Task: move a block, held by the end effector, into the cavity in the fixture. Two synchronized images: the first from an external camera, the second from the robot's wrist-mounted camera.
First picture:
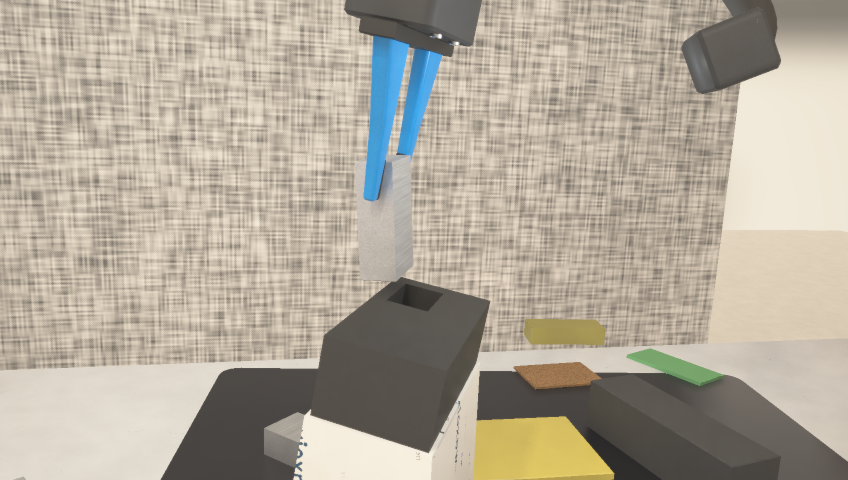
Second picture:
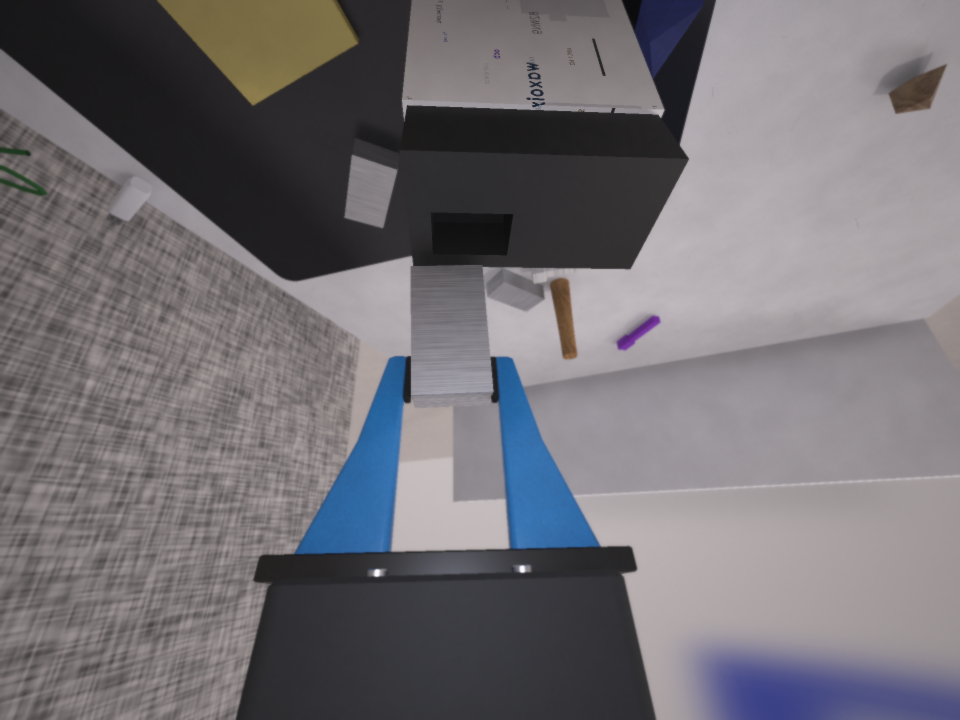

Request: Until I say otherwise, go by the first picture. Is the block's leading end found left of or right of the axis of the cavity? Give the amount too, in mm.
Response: left, 14.6 mm
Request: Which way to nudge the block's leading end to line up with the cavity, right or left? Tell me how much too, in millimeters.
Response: right, 14.6 mm
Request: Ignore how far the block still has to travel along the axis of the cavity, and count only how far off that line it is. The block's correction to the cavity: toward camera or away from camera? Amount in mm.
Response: Toward camera, 13.0 mm.
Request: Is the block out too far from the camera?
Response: Yes
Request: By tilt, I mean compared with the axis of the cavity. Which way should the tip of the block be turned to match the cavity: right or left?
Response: Left
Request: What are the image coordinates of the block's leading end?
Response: (387, 272)
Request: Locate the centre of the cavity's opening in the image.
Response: (416, 296)
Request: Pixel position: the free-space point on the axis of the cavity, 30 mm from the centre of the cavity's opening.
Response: (429, 231)
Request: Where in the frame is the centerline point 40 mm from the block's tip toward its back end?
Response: (384, 185)
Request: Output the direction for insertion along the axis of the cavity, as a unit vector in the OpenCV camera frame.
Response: [-0.19, 0.95, 0.23]
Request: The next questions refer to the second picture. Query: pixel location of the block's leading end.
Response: (447, 277)
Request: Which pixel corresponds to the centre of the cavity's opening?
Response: (471, 235)
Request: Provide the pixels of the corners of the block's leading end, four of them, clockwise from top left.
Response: (410, 265), (482, 264), (479, 288), (414, 289)
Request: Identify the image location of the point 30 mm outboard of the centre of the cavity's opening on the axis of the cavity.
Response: (473, 292)
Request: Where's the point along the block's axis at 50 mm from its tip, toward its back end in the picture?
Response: (452, 395)
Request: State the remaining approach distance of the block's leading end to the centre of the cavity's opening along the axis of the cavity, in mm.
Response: 4.4 mm
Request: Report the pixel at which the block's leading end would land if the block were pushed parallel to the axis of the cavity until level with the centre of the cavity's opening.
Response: (447, 270)
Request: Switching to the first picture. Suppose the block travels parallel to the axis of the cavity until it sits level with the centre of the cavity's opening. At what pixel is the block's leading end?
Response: (385, 281)
